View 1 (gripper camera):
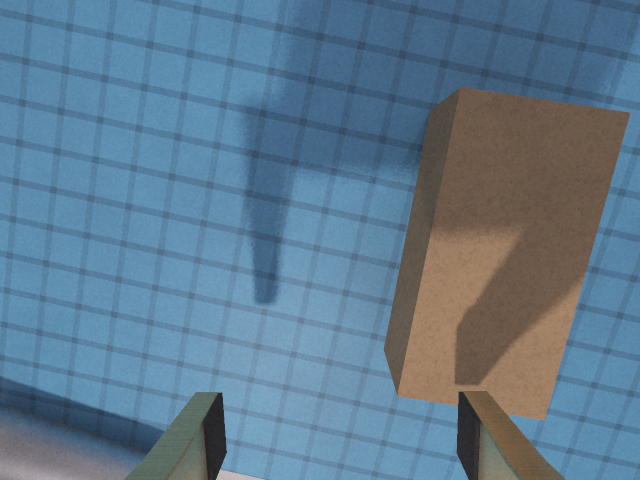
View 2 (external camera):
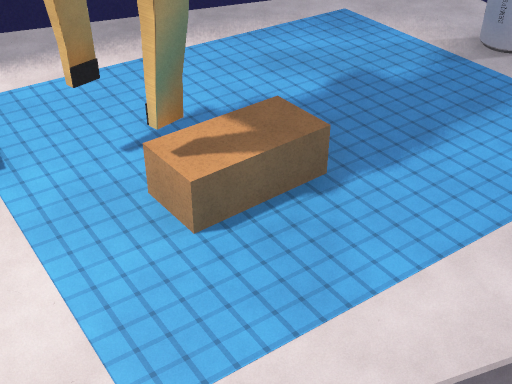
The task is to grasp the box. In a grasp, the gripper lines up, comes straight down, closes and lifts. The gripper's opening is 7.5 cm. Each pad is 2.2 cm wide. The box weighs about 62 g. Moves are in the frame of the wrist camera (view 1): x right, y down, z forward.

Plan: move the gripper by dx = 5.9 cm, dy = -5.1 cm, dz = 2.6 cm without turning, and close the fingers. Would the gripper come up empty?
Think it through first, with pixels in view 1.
Open fingertips: [390, 261] and [583, 258]
Their height above the table: 2.5 cm
Way in: clear.
The fingers overlap it by 1.4 cm from their tips.
Width at the pads: 6.0 cm
Once gripped, the pads press on it about 10° from head-on.
Weight: about 62 g
Center of mass: [483, 253], 0.2 cm horizontally from the middle of where it's gripped
The pads can hold that.
Answer: No
